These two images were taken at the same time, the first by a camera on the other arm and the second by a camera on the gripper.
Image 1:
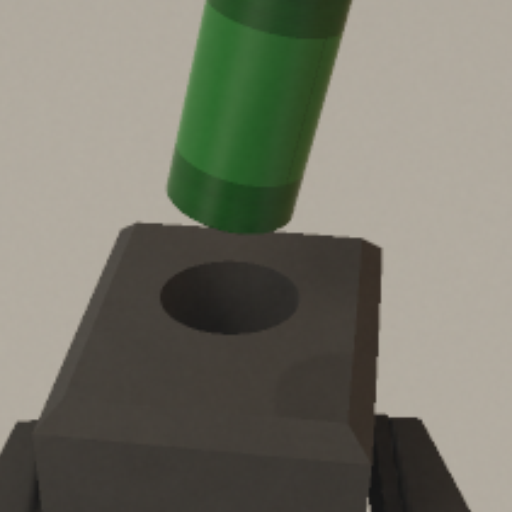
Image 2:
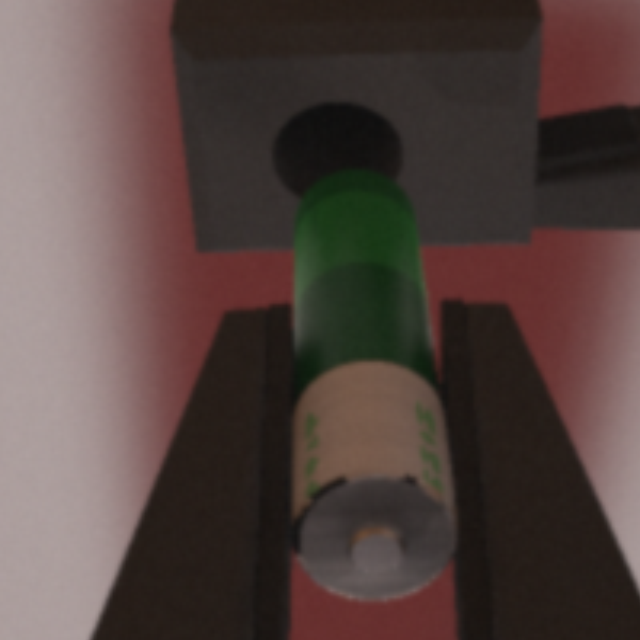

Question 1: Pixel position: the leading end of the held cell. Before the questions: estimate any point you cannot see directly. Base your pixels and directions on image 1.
x=229, y=202

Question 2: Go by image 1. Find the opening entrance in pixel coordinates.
x=229, y=296

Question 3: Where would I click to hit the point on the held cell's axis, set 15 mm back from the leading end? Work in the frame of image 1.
x=270, y=34

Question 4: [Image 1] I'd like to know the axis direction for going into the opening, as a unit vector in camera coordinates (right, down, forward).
[0.02, 0.78, 0.62]

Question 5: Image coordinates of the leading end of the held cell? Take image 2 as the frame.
x=355, y=222

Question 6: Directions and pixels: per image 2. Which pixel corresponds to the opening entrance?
x=337, y=156

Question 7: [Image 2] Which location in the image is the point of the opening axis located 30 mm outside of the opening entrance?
x=340, y=387

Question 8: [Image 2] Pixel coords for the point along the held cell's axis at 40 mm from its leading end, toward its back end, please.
x=373, y=502

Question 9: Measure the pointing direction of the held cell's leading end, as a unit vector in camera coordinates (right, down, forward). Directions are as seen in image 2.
[0.03, -0.53, 0.85]

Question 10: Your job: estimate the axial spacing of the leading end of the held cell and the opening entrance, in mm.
10 mm

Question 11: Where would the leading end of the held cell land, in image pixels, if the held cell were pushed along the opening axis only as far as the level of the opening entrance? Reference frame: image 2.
x=353, y=155

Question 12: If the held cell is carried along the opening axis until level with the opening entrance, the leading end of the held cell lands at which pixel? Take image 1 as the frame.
x=228, y=304

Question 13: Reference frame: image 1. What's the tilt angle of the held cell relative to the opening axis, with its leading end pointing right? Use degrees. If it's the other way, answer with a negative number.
-12

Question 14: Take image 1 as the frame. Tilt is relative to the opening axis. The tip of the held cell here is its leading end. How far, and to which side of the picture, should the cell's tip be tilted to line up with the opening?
12° to the right

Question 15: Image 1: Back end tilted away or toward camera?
toward

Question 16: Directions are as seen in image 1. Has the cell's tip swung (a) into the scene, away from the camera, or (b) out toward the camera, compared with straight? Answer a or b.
a

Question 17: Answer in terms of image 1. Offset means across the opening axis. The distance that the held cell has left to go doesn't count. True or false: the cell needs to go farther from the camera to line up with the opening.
True

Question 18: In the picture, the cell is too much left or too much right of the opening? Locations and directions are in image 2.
Too much right

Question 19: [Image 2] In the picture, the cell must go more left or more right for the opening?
More left

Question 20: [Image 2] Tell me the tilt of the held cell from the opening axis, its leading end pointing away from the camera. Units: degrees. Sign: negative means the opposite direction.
12

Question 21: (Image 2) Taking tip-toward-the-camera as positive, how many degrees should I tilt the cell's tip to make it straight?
12 degrees
